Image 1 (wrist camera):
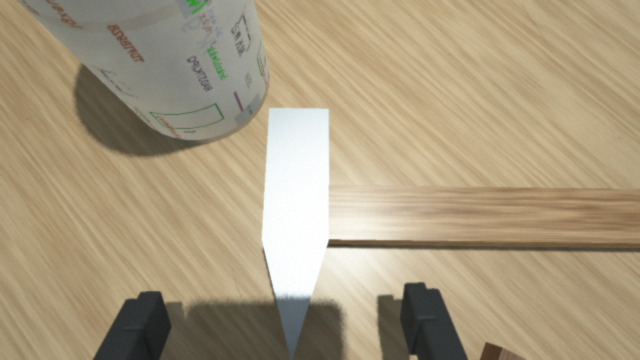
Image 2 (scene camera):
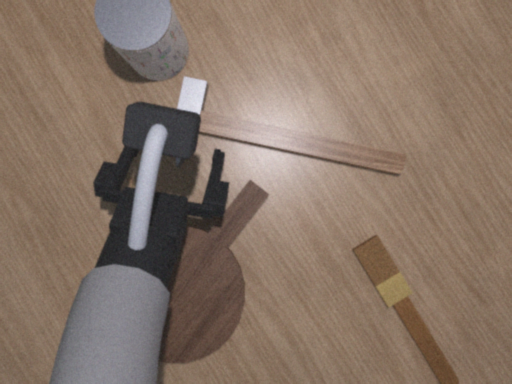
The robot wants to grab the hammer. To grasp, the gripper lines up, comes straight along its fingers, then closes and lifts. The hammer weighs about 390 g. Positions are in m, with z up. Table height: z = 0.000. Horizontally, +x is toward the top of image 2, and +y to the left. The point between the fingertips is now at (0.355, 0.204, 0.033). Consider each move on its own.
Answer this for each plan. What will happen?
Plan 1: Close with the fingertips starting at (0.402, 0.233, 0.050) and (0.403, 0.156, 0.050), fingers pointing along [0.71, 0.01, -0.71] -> The fingers miss it, and close on air.
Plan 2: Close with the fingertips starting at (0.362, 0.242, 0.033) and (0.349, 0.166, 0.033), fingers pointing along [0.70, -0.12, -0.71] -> The fingers miss it, and close on air.
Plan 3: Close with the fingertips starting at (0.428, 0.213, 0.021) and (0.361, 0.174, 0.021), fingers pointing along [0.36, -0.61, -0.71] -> A finger hits the can on the way in.
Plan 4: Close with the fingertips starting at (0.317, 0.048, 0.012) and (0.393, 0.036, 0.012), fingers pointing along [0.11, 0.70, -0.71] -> It swings in the fingers, since they grip too far from its center of mass.
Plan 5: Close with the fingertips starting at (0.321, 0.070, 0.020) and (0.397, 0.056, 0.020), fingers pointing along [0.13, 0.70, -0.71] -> It swings in the fingers, since they grip too far from its center of mass.
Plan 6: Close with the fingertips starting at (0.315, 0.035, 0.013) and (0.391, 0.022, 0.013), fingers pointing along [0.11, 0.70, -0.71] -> It swings in the fingers, since they grip too far from its center of mass.
